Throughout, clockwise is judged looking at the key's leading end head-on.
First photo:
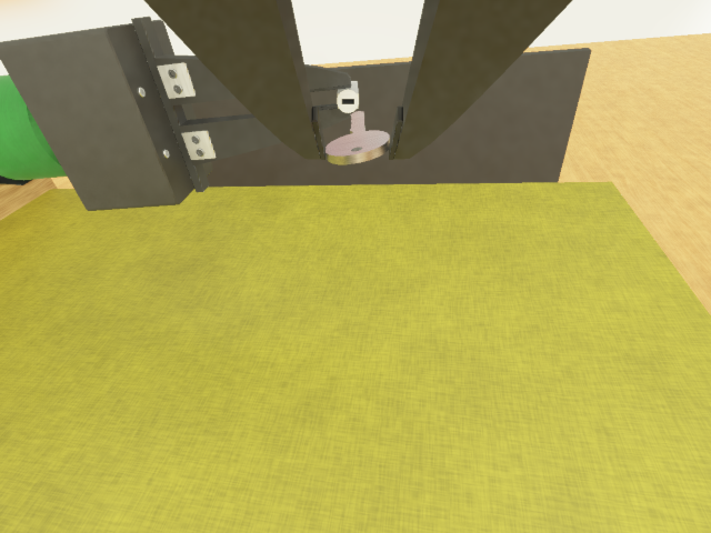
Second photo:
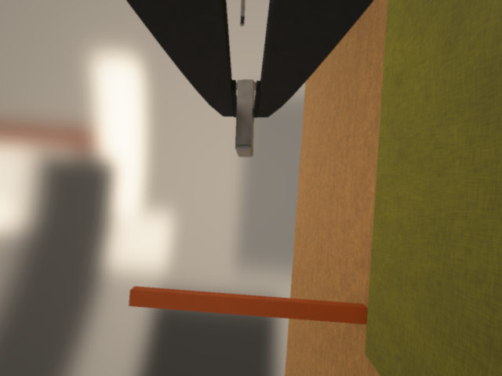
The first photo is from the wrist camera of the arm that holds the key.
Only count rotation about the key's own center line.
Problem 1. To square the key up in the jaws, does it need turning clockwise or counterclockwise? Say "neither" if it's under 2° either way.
Counterclockwise
